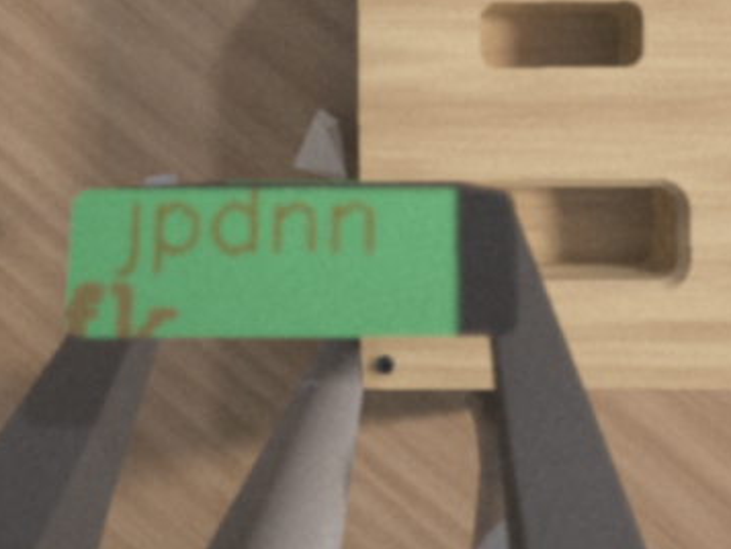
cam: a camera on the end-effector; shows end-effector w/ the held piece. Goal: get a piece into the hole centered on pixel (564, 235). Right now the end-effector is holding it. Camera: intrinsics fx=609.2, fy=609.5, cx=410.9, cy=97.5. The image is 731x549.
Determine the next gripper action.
Swing the piece's back end 6 degrees toward the bottom of the picture, pivoting on its leading end. Shift the piece 44.2 mm right and 7.4 mm toward the bottom of the picture. Then slide it straight in.
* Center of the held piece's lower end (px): [348, 218]
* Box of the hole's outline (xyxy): [447, 186, 682, 283]
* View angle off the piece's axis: 7 degrees
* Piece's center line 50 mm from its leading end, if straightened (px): [286, 307]
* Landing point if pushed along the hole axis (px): [360, 200]
